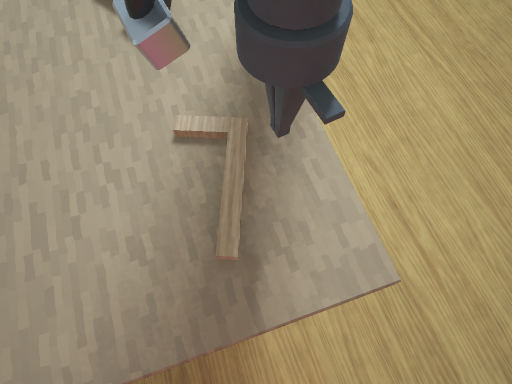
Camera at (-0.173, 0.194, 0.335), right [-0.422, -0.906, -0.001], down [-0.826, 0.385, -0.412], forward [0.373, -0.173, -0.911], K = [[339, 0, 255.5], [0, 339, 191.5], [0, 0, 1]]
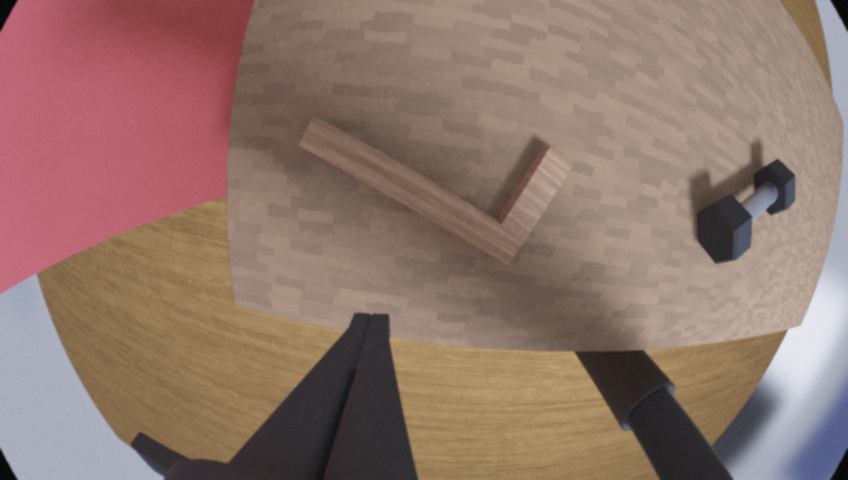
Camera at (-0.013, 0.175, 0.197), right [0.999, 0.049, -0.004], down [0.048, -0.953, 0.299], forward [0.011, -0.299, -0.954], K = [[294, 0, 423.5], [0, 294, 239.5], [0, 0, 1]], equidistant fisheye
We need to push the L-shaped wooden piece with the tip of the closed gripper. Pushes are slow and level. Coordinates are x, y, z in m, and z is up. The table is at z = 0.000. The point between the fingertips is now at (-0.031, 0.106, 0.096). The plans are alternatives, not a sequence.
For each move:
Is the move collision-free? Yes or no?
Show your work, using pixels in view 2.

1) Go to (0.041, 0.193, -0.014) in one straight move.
Path of the gripper's tip: (372, 324) to (501, 131)
Height above the table: 0.096 m to -0.014 m
After 0.138 m, a finger hits the table at (494, 152).
Answer: No

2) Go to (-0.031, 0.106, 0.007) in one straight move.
Path of the gripper's tip: (372, 324) to (393, 251)
Height above the table: 0.096 m to 0.007 m
Nothing is in the way.
Answer: Yes

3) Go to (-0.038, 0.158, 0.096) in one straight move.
Path of the gripper's tip: (372, 324) to (352, 195)
Height above the table: 0.096 m to 0.096 m
Nothing is in the way.
Answer: Yes
